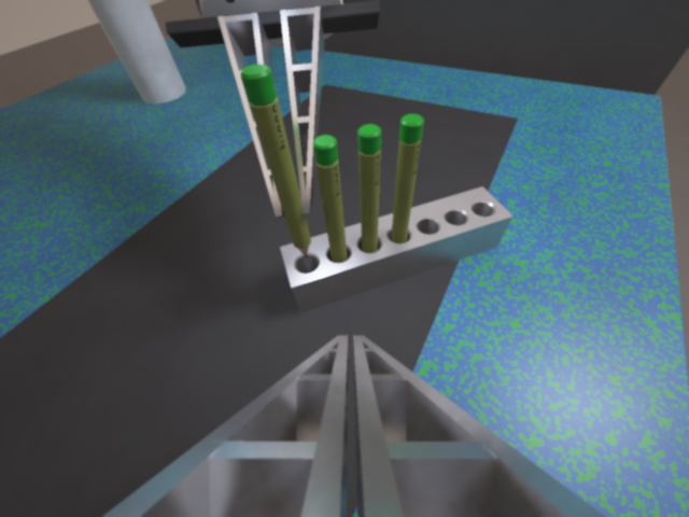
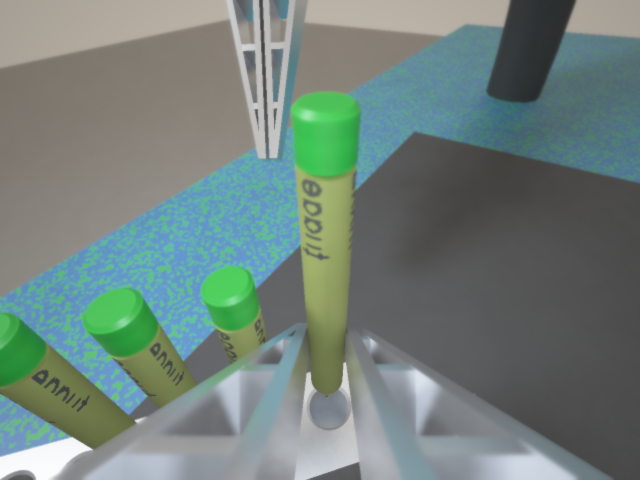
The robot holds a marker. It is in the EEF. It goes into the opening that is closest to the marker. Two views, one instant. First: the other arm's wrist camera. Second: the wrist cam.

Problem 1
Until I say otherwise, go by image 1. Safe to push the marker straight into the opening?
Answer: Yes. It's lined up and straight, so slide it straight in.
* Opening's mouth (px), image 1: (307, 263)
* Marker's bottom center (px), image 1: (306, 256)
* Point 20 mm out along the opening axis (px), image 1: (301, 243)
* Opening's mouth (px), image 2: (328, 405)
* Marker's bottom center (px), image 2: (326, 395)
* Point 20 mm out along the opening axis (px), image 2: (328, 383)
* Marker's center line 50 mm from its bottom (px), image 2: (326, 321)
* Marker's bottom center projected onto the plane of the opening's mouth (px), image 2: (326, 403)
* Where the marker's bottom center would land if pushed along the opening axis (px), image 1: (308, 263)
